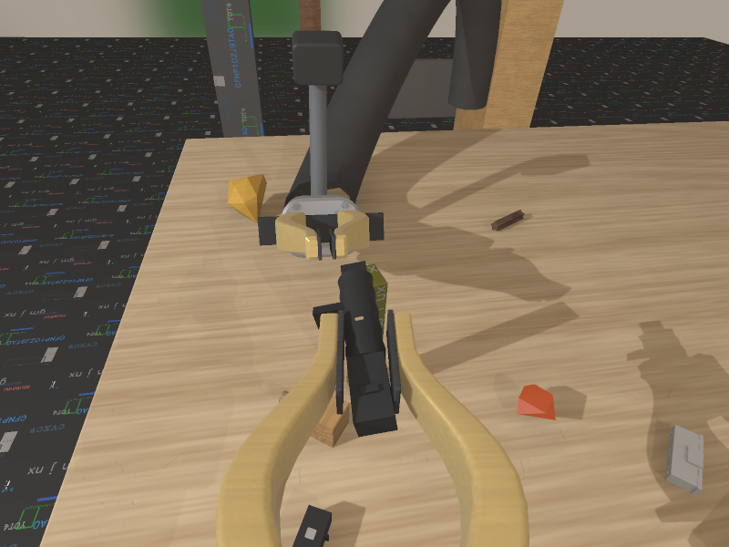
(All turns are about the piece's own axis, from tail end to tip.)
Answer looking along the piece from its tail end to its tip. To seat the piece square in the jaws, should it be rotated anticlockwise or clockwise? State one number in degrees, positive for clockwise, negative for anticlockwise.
+9.1
